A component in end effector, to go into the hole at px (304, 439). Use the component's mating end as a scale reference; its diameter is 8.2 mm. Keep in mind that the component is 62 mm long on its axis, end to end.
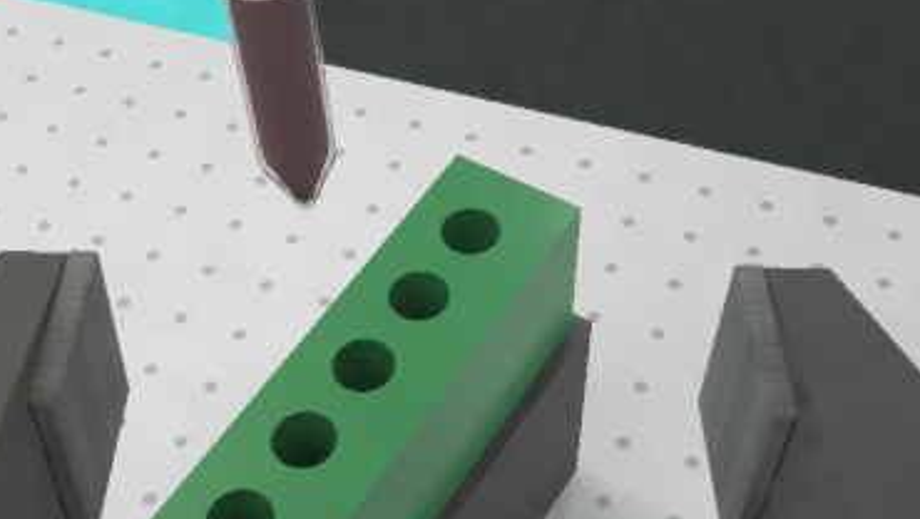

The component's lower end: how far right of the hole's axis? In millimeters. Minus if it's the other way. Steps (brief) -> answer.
Leading end at [305, 202], hole at [304, 439]
Gap along the axis ≈ 51.0 mm
Pushed straight in, it lands at [351, 446]
Its miss has a component of 44.7 px right
Scale that way ≈ 7.12 px/mm
Offset = 44.7 / 7.12 = 6.3 mm
Final answer: 6.3
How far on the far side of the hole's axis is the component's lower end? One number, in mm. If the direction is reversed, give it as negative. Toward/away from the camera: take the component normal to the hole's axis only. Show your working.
Leading end at [305, 202], hole at [304, 439]
Gap along the axis ≈ 51.0 mm
Pushed straight in, it lands at [351, 446]
Its miss has a component of 16.8 px closer to the camera
Scale that way ≈ 6.02 px/mm
Offset = 16.8 / 6.02 = 2.8 mm
Final answer: -2.8
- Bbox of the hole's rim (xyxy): [270, 411, 337, 468]
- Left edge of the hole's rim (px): [271, 446]
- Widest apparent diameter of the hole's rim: 67 px
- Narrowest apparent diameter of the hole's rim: 56 px
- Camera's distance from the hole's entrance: 17.9 cm
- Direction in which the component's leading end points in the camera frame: [0.05, 0.56, 0.83]
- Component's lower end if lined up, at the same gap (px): [244, 194]
